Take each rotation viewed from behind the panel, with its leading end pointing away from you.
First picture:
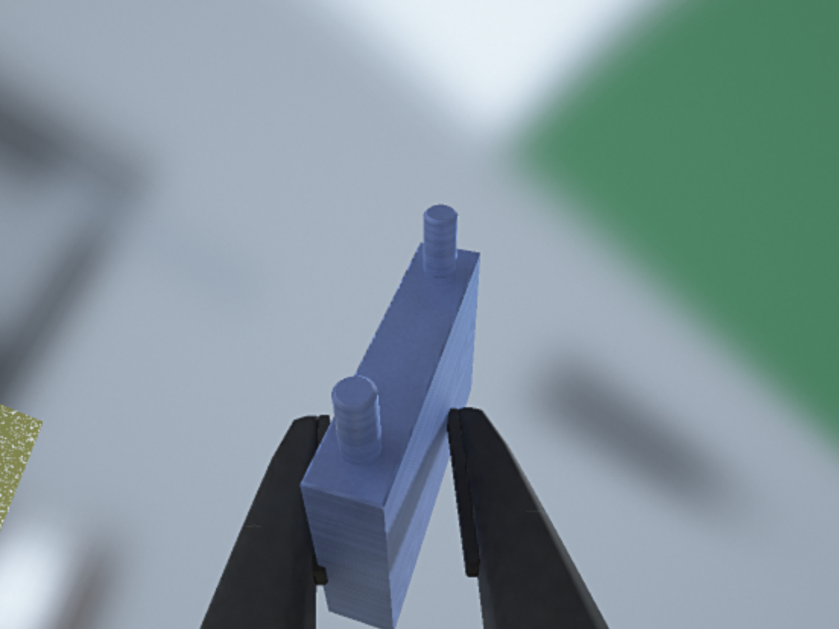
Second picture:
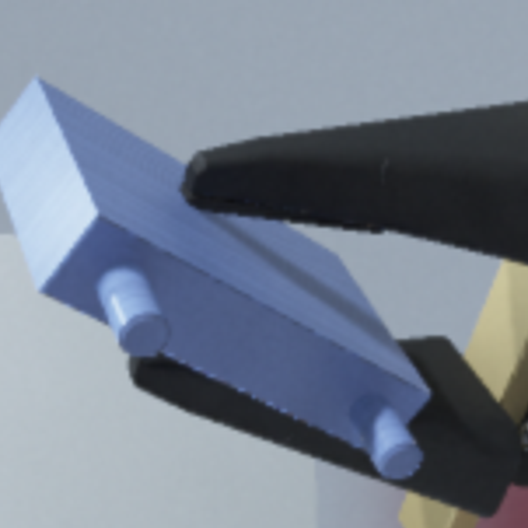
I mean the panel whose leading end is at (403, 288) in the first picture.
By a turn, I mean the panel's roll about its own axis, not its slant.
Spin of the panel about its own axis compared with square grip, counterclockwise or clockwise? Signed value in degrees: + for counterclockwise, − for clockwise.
21
